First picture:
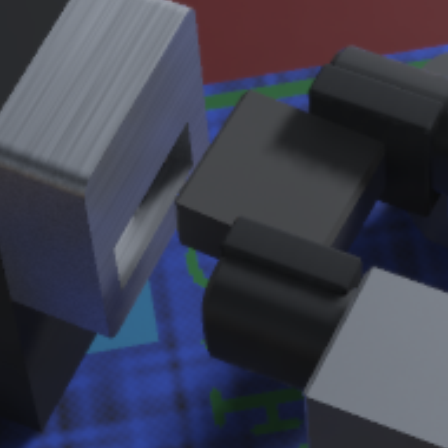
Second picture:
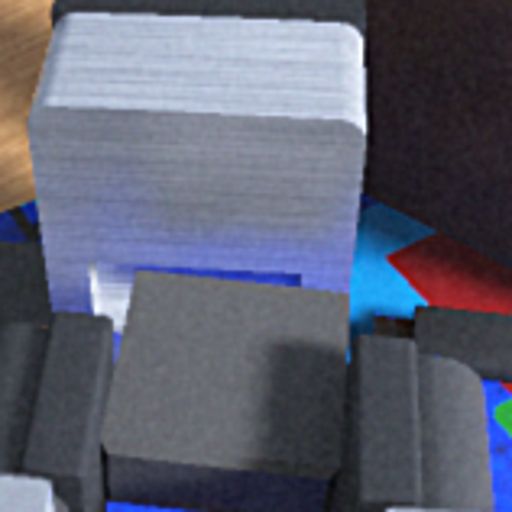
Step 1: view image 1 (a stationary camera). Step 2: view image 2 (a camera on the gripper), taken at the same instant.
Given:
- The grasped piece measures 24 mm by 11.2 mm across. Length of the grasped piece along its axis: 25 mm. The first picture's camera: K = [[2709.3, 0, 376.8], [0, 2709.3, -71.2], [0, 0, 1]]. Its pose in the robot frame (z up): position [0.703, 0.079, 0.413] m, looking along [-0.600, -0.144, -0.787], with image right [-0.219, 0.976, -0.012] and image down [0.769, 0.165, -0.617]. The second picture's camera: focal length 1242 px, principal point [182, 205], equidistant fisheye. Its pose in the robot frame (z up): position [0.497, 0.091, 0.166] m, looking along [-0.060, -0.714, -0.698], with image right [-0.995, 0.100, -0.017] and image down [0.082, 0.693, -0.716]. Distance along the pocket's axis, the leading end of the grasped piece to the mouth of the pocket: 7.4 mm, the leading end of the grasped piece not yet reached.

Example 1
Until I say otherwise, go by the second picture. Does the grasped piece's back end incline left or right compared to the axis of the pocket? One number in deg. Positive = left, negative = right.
2
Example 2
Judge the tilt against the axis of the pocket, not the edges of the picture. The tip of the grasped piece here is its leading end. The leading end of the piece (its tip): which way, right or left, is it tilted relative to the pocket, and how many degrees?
Right, 2°
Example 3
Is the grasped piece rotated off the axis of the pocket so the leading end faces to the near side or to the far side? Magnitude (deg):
0 deg
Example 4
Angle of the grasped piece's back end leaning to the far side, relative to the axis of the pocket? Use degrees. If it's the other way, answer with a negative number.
0
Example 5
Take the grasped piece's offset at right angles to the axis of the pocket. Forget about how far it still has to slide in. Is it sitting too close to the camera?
Yes
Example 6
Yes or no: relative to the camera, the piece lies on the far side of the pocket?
No
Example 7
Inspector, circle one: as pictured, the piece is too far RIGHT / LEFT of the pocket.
Right
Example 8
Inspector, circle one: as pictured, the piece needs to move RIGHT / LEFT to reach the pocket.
Left
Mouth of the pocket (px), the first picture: [154, 205]
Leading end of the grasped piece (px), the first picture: [209, 163]
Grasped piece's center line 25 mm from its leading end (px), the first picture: [353, 222]
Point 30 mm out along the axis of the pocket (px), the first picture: [328, 270]
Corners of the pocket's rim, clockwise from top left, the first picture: [187, 120], [193, 165], [121, 292], [114, 248]
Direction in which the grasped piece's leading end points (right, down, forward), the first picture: [-0.90, -0.34, 0.28]
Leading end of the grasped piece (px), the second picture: [240, 308]
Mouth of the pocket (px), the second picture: [195, 303]
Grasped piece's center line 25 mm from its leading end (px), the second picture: [216, 490]
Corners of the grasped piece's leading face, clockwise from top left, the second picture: [145, 270], [341, 291], [331, 343], [145, 323]
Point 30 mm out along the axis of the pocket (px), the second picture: [172, 509]
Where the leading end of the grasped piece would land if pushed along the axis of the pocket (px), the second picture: [244, 261]
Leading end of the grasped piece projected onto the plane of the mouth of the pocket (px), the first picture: [167, 148]
